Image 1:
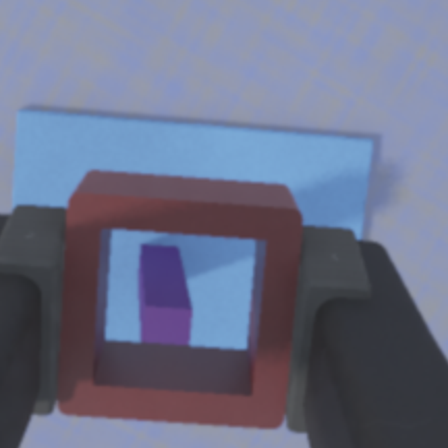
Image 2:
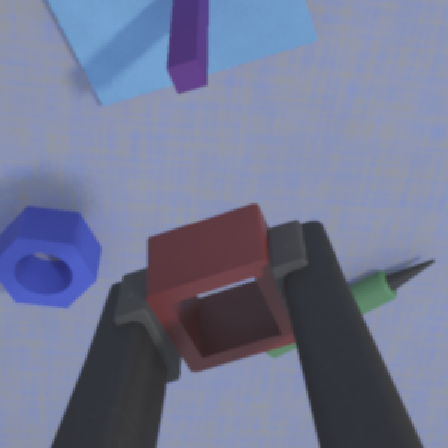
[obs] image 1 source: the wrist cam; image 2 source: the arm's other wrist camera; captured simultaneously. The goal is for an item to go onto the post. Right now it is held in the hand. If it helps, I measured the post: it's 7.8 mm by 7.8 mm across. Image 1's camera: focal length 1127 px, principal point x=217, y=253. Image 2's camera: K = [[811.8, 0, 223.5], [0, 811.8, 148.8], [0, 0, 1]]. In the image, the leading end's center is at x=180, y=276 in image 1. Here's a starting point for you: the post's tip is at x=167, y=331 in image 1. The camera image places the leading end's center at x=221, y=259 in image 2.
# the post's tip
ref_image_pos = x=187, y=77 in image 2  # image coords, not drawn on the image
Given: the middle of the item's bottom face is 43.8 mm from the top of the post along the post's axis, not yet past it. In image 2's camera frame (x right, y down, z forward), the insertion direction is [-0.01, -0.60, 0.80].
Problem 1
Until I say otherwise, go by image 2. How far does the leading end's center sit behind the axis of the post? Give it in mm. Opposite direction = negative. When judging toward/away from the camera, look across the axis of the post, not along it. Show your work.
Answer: Image 2: leading end at x=221, y=259, post at x=187, y=77
Image 1: leading end at x=180, y=276, post at x=167, y=331
Let g be the gap along the axis, d the offset away from image 2's camera, and s the offset to the right in image 2
s ≈ 8.7 mm
In image 2 it looks 37.9 mm out along the axis: 0.53 g + 0.85 d - 0.04 s = 37.9
In image 1 it looks -6.3 mm out along the axis: 0.29 g - 0.8 d - 0.52 s = -6.3
Solving: g = 43.4 mm, d = 17.9 mm
Answer: +17.9
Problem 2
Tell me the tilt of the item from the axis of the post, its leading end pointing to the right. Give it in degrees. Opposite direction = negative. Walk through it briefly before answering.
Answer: Leading end at x=221, y=259
10 mm back along its center line: x=224, y=293
If it were straight, that would be at x=221, y=294
The difference has a component of 3.1 px to the right
At about 4.96 px/mm, that's 3.1 / 4.96 = 0.6 mm
Its back end leans asin(0.6 / 10) = 3° that way, so its leading end points to the left
Answer: -3
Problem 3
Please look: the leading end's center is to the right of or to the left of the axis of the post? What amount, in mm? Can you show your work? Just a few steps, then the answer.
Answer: Leading end at x=221, y=259, post at x=187, y=77
Gap along the axis ≈ 43.8 mm
Pushed straight on, it lands at x=220, y=138
Its miss has a component of 35.2 px to the right
Scale that way ≈ 4.03 px/mm
Offset = 35.2 / 4.03 = 8.7 mm
Answer: Right, 8.7 mm
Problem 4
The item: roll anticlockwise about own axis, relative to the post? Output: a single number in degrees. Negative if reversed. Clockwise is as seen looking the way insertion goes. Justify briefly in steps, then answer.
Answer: Across its leading end, its midline runs from x=168, y=276 to x=276, y=242
Matched to the post, that would run from x=167, y=276 to x=276, y=242
So it's rolled about 1° anticlockwise
Answer: +1
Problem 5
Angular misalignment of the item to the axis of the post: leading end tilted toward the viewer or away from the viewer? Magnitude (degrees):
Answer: Away, 1 degree
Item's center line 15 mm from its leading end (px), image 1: x=178, y=309
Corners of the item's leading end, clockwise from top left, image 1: x=84, y=168, x=291, y=183, x=273, y=379, x=73, y=365
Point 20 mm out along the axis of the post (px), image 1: x=172, y=370
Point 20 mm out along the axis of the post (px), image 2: x=184, y=124
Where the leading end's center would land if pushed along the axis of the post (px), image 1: x=167, y=210
